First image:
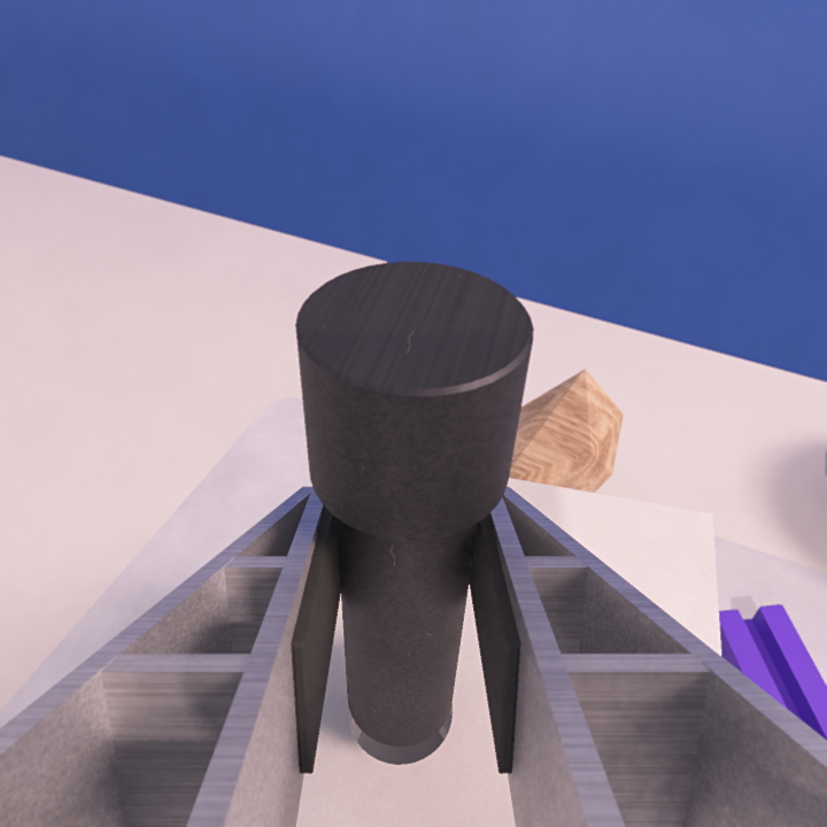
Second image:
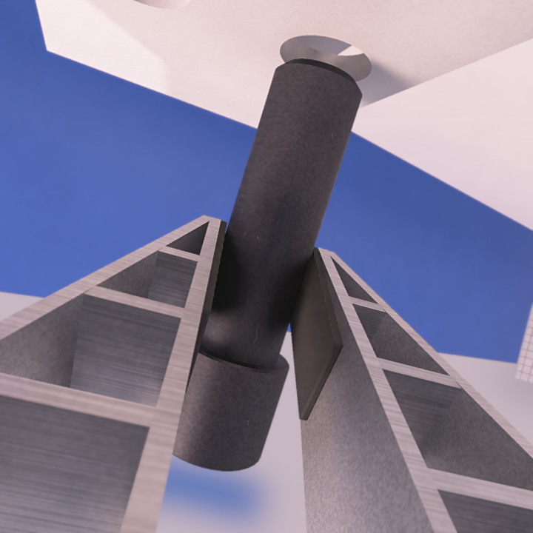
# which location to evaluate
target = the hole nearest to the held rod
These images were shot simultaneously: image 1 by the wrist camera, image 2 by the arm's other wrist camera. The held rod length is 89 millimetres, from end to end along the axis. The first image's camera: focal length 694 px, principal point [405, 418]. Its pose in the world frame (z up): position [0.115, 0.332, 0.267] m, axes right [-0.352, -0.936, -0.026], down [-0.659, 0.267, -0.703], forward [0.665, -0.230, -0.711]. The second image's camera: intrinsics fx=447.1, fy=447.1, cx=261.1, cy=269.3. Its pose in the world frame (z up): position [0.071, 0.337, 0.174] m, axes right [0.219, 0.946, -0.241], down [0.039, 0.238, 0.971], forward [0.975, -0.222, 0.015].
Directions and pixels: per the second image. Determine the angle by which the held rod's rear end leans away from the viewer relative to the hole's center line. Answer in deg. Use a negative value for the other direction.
3.6
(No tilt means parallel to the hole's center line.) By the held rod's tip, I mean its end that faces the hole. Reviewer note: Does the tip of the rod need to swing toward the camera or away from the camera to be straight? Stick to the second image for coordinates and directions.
The tip needs to swing 3.6° away from the camera.
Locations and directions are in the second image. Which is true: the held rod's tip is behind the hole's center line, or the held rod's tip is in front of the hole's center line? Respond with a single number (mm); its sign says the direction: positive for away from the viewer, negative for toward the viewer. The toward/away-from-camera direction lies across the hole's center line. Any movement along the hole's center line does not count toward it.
0.8
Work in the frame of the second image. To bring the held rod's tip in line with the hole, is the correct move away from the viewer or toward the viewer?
toward
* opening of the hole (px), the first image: [400, 709]
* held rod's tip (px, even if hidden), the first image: [399, 698]
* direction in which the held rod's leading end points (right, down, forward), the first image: [-0.02, 0.75, 0.66]
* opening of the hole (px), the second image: [325, 61]
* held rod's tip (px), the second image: [320, 76]
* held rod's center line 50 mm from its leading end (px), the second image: [255, 285]
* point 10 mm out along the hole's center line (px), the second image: [314, 104]
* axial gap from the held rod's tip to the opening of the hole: 3.2 mm
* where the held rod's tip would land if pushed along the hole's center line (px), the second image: [324, 63]
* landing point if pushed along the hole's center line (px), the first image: [400, 704]
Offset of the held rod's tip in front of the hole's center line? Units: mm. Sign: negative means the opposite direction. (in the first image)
-0.9
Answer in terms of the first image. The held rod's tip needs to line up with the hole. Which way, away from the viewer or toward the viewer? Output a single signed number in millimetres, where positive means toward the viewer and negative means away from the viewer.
0.9
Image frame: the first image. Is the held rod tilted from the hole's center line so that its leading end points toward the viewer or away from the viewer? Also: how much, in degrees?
toward, 3.9°
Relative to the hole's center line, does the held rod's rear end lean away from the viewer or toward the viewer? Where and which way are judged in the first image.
away
